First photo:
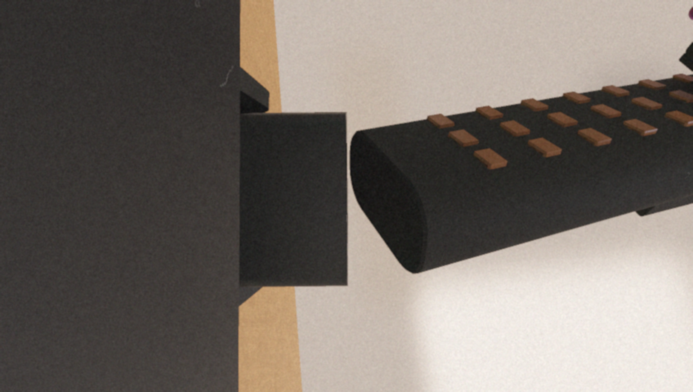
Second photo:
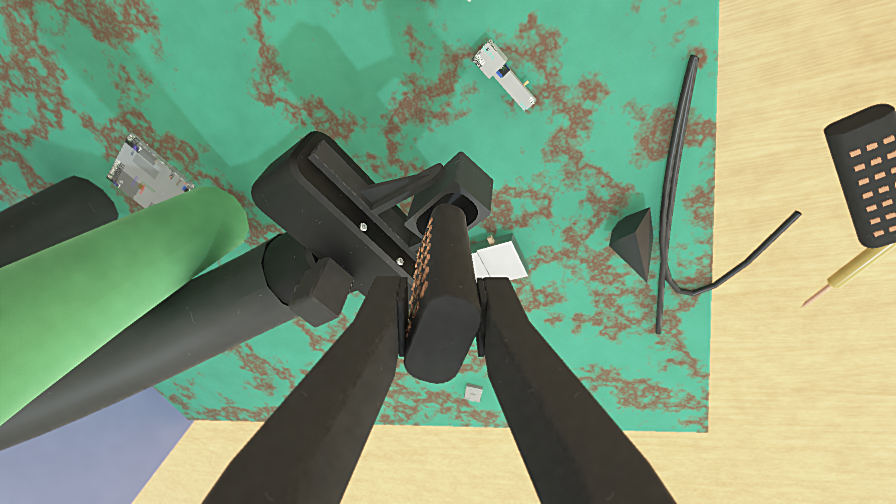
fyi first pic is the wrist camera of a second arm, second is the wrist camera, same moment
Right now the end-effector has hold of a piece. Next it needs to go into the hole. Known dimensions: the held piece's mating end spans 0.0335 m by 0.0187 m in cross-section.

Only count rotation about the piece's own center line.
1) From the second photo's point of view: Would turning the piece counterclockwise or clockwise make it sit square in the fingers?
Counterclockwise

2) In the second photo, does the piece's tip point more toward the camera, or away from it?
Away
